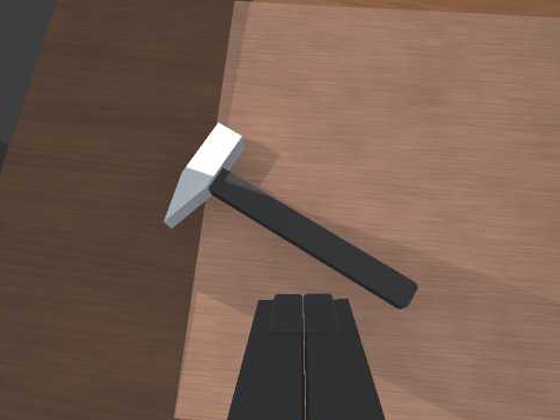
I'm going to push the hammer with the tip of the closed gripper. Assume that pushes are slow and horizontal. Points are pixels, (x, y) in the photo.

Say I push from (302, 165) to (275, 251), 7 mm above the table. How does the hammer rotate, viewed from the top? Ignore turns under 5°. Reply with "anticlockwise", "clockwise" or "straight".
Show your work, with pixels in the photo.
In the photo, it goes mostly down.
The center of mass is at (218, 177).
The push's line passes right of the center of mass.
Pushing down, right of the center of mass, turns it clockwise.
Answer: clockwise
